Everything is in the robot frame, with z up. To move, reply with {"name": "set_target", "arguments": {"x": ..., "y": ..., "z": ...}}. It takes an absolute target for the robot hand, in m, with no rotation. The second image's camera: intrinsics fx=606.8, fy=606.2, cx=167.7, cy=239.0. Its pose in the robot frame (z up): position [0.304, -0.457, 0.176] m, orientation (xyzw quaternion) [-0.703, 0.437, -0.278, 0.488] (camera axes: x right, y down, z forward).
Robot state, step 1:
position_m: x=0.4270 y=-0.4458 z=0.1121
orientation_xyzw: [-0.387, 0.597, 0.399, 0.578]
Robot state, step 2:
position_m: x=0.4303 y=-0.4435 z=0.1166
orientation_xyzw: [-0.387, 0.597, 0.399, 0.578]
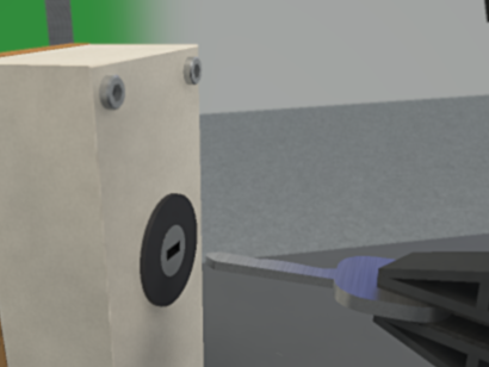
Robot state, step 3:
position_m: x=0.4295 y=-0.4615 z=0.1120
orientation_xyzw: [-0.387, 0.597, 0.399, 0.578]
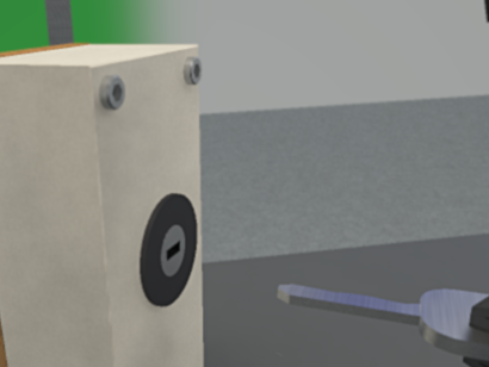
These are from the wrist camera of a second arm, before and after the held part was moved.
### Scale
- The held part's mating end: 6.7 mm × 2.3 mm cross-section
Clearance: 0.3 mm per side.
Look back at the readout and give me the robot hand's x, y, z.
x=0.4295 y=-0.4615 z=0.1120

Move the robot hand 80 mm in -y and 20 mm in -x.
{"name": "set_target", "arguments": {"x": 0.4095, "y": -0.5415, "z": 0.1120}}

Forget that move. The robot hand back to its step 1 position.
{"name": "set_target", "arguments": {"x": 0.4270, "y": -0.4458, "z": 0.1121}}
